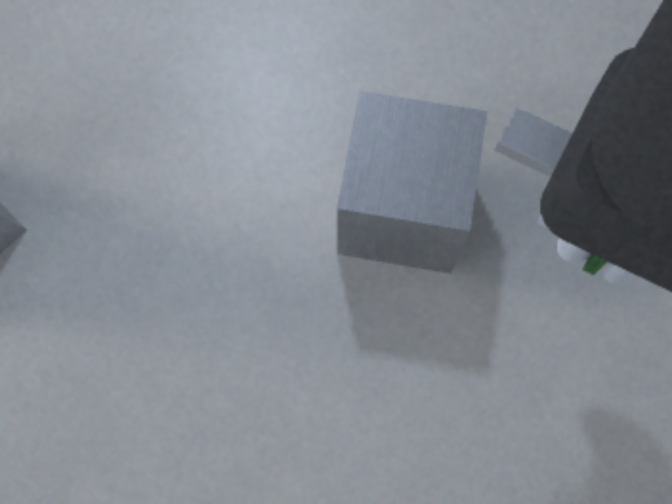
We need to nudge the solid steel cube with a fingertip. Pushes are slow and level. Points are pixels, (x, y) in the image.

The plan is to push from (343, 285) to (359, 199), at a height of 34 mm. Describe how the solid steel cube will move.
It slides, and turns clockwise by about 20° (seen from above).

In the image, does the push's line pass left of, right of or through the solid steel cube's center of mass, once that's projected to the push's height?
Left of it

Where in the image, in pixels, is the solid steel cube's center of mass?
(407, 186)

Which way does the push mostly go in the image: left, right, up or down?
up
